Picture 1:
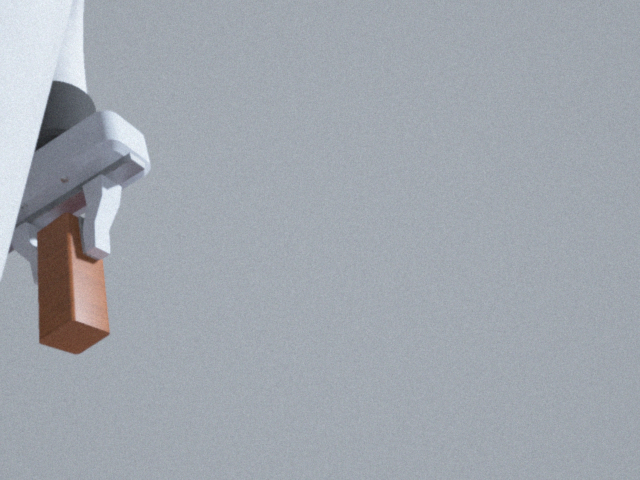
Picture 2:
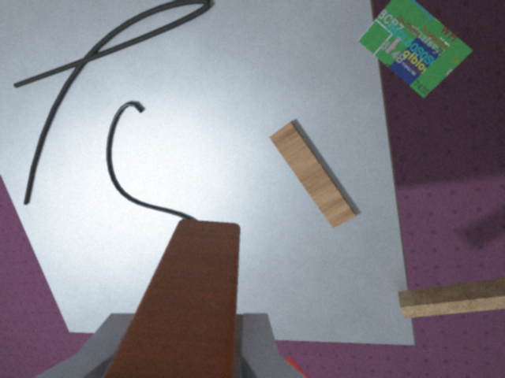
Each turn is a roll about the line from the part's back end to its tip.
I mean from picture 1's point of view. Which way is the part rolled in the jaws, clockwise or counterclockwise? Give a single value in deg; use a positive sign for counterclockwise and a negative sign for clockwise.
4.9
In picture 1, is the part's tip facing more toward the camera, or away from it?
toward
